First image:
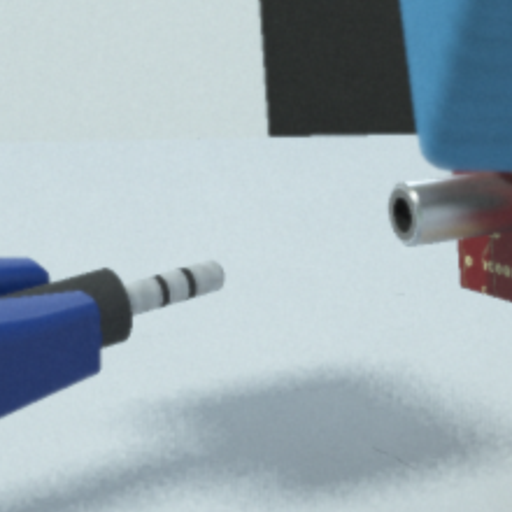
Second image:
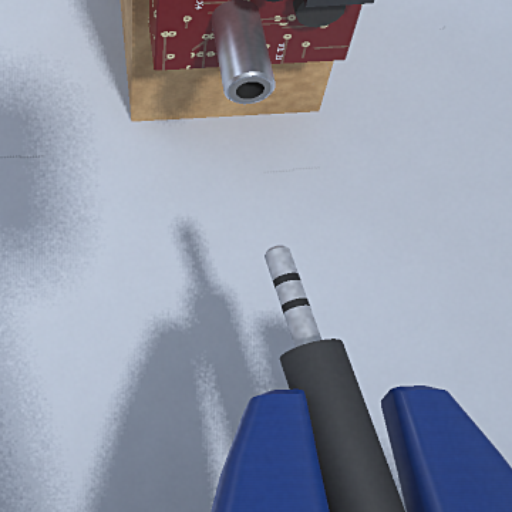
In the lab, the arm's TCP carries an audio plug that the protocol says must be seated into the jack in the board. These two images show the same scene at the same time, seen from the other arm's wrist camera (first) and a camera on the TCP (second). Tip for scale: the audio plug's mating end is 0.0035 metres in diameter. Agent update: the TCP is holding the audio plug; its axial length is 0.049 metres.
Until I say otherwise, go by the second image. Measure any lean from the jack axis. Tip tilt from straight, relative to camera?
7° toward the camera.

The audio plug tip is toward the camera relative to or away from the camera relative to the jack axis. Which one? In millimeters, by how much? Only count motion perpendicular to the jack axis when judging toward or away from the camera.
away, 4 mm

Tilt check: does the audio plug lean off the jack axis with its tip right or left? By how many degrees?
left, 8 deg

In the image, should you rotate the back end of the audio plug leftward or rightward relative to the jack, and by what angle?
Leftward, 8°
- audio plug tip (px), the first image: (218, 273)
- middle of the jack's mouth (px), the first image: (402, 215)
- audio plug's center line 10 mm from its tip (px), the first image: (144, 295)
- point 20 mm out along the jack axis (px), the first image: (251, 236)
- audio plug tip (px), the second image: (275, 249)
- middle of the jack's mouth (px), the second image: (250, 90)
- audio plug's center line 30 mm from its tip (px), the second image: (357, 485)
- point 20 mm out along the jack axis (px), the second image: (273, 206)
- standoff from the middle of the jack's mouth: 24 mm
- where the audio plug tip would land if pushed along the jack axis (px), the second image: (247, 104)
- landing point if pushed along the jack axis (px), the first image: (404, 245)

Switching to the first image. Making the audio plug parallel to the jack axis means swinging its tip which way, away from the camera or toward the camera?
toward

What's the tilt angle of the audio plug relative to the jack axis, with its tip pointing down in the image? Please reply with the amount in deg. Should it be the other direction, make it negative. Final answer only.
-6

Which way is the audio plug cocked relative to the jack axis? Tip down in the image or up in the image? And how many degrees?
up, 6 deg
